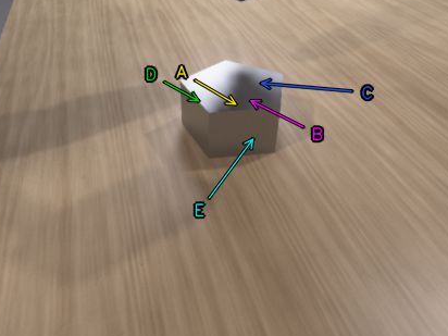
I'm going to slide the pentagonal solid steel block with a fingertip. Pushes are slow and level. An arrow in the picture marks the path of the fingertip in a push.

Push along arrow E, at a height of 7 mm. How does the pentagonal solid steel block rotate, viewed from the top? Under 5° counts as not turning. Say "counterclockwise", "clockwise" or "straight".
counterclockwise

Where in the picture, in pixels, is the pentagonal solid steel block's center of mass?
(234, 108)

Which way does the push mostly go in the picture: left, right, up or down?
up

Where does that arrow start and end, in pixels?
From (209, 198) to (252, 139)
